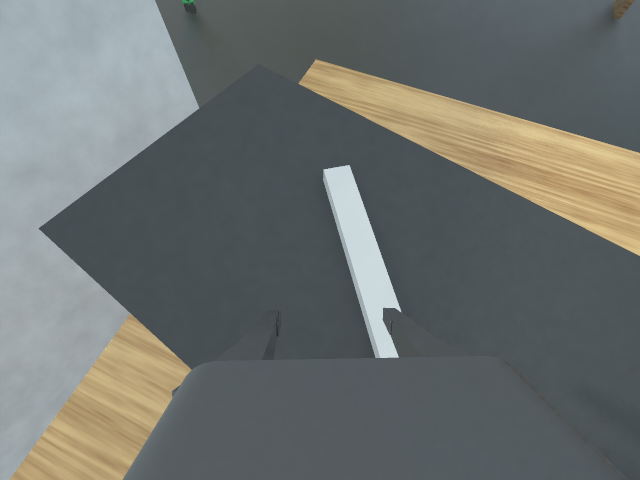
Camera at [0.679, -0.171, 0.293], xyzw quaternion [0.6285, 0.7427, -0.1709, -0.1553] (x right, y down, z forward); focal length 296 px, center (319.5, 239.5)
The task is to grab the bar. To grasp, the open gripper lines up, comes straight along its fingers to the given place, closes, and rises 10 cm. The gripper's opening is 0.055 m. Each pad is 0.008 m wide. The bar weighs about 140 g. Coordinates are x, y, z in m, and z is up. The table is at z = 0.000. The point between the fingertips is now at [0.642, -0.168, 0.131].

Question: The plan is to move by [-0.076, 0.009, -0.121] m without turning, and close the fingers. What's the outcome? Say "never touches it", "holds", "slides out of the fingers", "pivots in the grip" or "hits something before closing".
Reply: hits something before closing

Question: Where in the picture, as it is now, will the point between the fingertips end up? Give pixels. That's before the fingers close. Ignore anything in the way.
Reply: [345, 268]
